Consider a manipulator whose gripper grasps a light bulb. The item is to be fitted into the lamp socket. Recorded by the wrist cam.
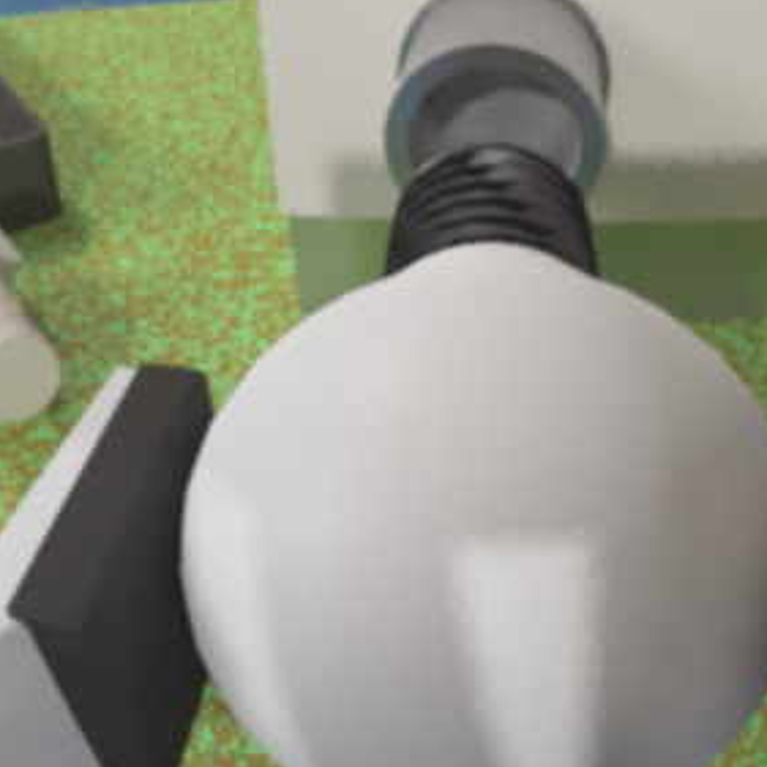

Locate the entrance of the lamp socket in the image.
(493, 147)

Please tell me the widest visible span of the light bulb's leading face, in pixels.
180 px

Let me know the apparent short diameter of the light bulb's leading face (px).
152 px

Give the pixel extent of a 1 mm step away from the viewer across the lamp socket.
5.8

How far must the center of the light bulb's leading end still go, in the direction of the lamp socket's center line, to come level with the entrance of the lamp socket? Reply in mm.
25 mm

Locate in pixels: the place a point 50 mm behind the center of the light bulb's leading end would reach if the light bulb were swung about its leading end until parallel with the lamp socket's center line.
(456, 497)

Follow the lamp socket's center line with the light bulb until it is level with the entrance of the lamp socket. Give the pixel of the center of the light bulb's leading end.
(501, 139)

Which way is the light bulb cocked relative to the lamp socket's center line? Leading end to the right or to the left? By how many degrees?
Left, 4 deg

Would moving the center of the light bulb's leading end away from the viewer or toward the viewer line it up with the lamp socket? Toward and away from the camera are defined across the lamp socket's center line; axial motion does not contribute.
Away
